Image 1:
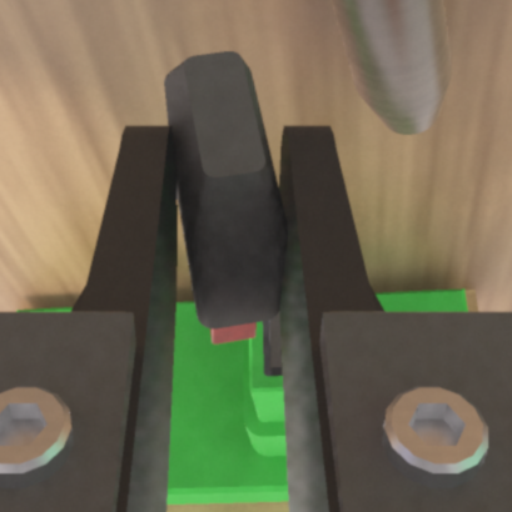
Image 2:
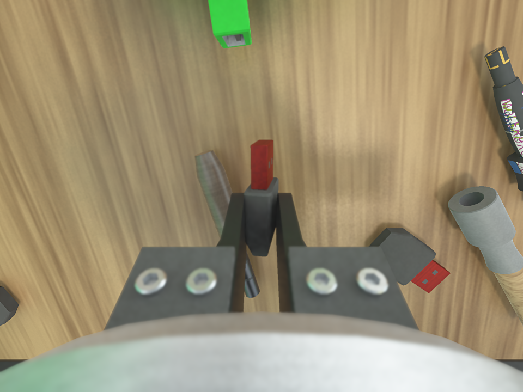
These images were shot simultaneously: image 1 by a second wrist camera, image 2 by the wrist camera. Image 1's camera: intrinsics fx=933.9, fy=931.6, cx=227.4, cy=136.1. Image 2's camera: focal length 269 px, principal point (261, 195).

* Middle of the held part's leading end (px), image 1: (224, 287)
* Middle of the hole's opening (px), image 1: (281, 329)
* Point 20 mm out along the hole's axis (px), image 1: (269, 262)
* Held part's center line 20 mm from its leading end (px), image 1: (223, 192)
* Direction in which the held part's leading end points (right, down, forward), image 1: [0.00, 0.55, 0.84]
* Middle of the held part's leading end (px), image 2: (262, 142)
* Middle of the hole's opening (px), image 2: (234, 40)
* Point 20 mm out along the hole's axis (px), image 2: (244, 118)
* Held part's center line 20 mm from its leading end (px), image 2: (262, 210)
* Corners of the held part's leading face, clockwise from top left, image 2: (250, 144), (258, 139), (273, 139), (267, 145)
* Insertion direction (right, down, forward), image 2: [-0.12, -0.94, -0.32]
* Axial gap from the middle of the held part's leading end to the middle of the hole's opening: 26.4 mm
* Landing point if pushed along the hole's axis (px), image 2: (250, 33)
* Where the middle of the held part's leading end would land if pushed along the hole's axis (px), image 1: (248, 373)

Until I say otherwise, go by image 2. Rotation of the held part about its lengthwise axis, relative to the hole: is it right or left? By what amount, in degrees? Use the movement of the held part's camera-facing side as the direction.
10° left

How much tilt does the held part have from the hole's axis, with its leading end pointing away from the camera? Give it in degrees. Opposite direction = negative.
0

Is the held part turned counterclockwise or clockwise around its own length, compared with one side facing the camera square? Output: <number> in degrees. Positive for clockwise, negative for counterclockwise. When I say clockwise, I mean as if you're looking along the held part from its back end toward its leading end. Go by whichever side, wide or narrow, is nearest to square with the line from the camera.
-10

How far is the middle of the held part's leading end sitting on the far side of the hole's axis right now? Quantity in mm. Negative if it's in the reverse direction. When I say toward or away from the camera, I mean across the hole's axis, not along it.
-6.0

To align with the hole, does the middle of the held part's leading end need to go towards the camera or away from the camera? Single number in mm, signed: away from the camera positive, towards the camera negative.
6.0

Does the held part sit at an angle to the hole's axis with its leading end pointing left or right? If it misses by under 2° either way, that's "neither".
Right

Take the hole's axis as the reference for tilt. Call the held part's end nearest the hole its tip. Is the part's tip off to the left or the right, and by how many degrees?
The right, 7°

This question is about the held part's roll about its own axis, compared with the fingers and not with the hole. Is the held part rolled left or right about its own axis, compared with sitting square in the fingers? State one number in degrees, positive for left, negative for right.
10

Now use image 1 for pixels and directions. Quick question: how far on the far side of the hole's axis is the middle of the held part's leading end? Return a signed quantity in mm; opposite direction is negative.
-4.9

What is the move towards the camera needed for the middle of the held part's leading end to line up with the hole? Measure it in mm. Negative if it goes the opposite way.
-4.9
